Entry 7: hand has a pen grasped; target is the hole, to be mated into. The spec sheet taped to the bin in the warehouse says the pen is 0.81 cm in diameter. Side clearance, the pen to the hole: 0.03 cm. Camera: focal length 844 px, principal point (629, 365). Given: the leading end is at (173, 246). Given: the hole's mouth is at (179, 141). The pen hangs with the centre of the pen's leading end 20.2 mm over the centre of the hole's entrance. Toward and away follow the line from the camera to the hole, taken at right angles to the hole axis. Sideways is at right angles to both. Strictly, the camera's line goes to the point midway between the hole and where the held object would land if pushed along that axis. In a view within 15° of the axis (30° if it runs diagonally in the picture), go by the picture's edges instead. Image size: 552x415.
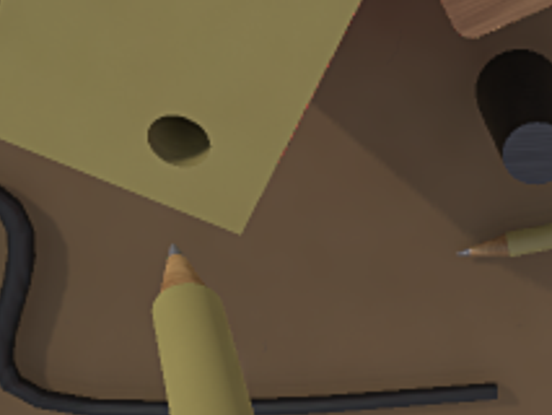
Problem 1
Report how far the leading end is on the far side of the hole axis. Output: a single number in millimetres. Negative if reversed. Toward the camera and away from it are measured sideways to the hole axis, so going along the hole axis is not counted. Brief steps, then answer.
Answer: Leading end at (173, 246), hole at (179, 141)
Gap along the axis ≈ 20.2 mm
Pushed straight in, it lands at (196, 175)
Its miss has a component of 25.3 px away from the camera
Scale that way ≈ 5.54 px/mm
Offset = 25.3 / 5.54 = 4.6 mm
Answer: 4.6
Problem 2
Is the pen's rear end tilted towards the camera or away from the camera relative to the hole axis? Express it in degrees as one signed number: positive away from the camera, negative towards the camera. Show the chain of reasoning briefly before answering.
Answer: Leading end at (173, 246)
30 mm back along its center line: (202, 372)
If it were straight, that would be at (127, 393)
The difference has a component of 30.7 px towards the camera
At about 6.33 px/mm, that's 30.7 / 6.33 = 4.8 mm
Its rear end leans asin(4.8 / 30) = 9° that way, so its leading end points away from the camera
Answer: -9
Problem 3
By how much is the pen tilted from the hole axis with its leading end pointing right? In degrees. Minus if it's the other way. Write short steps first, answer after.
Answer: Leading end at (173, 246)
30 mm back along its center line: (202, 372)
If it were straight, that would be at (127, 393)
The difference has a component of 64.1 px right
At about 9.7 px/mm, that's 64.1 / 9.7 = 6.6 mm
Its rear end leans asin(6.6 / 30) = 13° that way, so its leading end points left
Answer: -13
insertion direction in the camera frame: [-0.21, -0.66, 0.72]
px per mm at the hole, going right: 7.6
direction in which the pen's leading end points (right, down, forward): [-0.47, -0.58, 0.66]
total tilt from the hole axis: 16°
